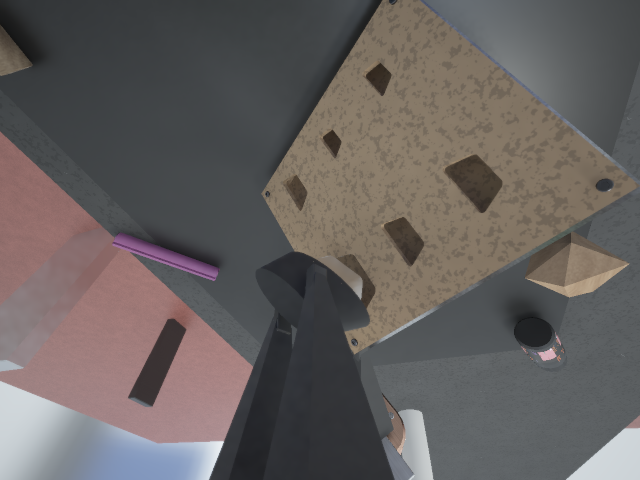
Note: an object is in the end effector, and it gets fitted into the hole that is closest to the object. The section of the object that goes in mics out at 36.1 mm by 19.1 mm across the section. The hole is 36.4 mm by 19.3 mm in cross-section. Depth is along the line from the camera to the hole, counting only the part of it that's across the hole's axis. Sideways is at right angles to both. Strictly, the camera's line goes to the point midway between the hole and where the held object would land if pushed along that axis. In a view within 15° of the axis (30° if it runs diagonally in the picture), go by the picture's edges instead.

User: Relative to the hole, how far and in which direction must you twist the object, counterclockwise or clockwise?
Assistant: Twist it 22.5° clockwise.

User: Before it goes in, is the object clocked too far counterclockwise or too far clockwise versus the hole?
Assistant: counterclockwise

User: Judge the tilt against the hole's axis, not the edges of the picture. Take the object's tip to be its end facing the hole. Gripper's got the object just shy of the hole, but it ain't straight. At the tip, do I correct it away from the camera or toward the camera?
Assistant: Toward

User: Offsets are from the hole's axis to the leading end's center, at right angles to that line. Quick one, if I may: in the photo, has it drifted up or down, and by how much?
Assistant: Up, 2.3 mm

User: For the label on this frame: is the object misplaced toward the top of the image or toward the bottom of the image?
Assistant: Top
